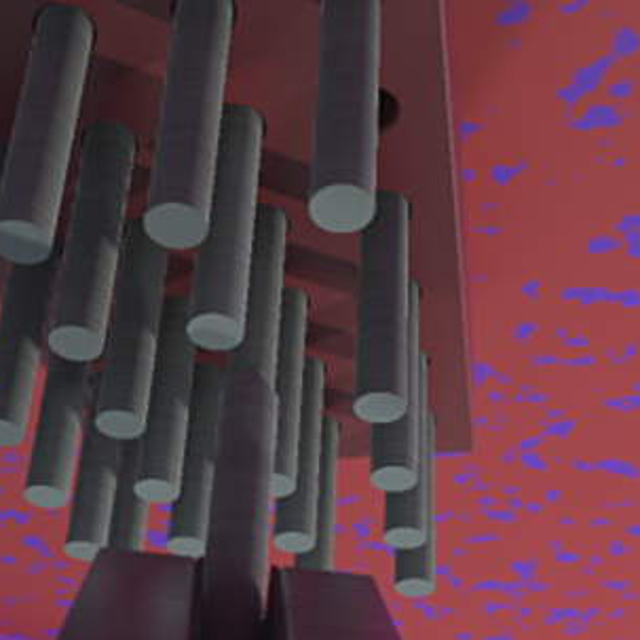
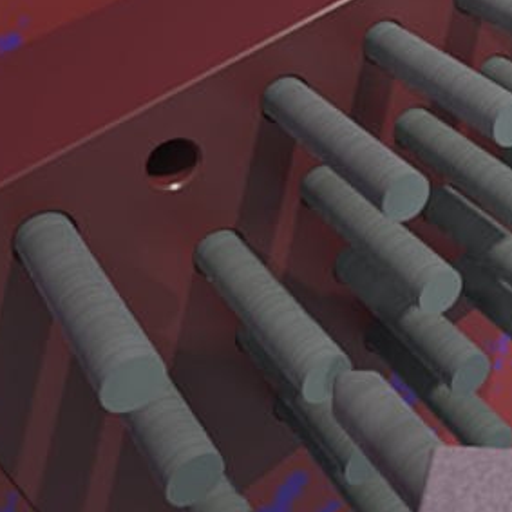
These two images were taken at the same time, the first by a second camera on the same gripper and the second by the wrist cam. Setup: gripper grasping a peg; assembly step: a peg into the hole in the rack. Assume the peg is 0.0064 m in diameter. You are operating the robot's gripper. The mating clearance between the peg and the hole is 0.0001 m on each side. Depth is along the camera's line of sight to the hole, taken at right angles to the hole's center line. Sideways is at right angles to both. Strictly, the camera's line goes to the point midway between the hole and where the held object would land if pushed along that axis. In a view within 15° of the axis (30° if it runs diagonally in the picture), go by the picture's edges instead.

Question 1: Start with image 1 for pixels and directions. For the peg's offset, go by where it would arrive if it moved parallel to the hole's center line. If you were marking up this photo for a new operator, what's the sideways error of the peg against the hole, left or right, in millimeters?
Left, 12.0 mm

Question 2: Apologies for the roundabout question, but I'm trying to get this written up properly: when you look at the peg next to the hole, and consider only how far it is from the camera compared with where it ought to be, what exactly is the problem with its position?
It's too far from the camera
